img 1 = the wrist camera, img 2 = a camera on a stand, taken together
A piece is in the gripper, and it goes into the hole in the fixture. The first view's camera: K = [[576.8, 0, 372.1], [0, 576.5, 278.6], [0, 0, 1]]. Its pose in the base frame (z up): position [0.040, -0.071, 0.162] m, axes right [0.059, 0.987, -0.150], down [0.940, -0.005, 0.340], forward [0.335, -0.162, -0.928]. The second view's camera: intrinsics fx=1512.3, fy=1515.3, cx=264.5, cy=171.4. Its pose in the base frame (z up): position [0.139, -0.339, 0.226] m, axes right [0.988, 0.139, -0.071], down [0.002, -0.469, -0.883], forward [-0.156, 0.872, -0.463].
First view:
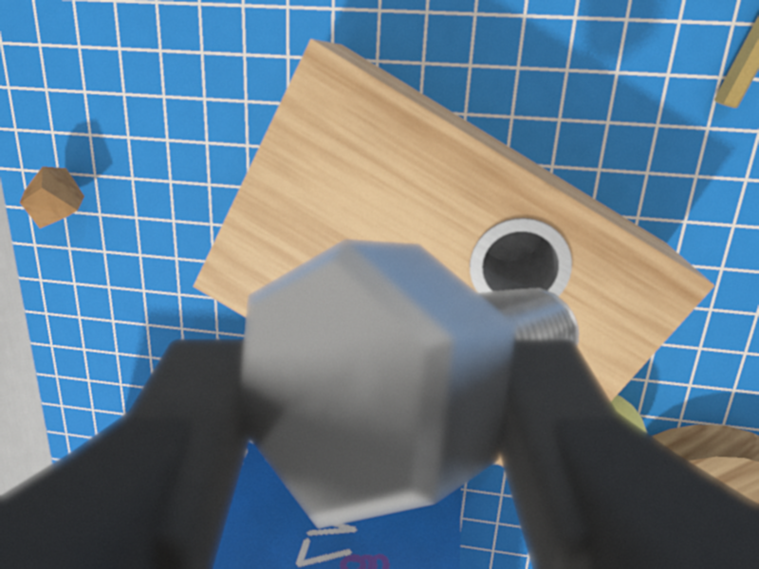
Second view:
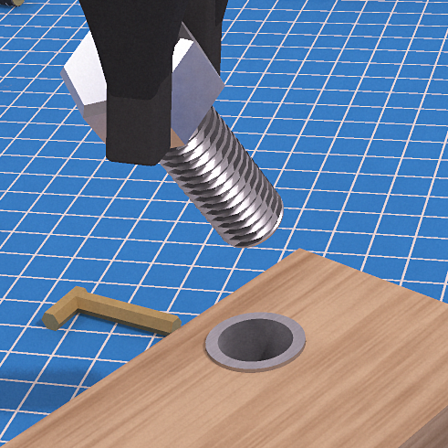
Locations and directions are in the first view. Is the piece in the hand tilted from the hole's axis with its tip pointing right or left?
right
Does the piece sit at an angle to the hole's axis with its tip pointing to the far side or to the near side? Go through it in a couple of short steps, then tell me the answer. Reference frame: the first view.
Tip at (535, 332)
50 mm back along its center line: (375, 375)
If it were straight, that would be at (592, 548)
The difference has a component of 164.9 px to the near side
At about 8.33 px/mm, that's 164.9 / 8.33 = 19.8 mm
Its back end leans asin(19.8 / 50) = 23° that way, so its tip points to the far side
=> far side
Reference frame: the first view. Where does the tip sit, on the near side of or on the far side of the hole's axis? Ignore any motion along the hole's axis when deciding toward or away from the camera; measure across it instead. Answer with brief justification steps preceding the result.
The first view: tip at (535, 332), hole at (520, 267)
The second view: tip at (252, 218), hole at (255, 339)
Let g be the gap along the axis, d the offset away from the first view's camera, and s the offset to the right in the first view
s ≈ -0.3 mm
In the first view it looks 12.0 mm out along the axis: 0.33 g + 0.94 d = 12.0
In the second view it looks 26.0 mm out along the axis: 0.83 g + 0.04 d + 0.56 s = 26.0
Solving: g = 31.4 mm, d = 1.7 mm
=> far side
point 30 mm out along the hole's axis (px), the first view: (534, 320)
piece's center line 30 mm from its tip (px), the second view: (190, 140)
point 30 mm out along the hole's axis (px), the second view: (245, 224)
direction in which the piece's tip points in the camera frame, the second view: [0.41, 0.55, 0.73]
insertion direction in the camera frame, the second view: [0.07, 0.88, 0.46]
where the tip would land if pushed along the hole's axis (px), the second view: (262, 339)
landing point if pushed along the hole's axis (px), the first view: (520, 274)
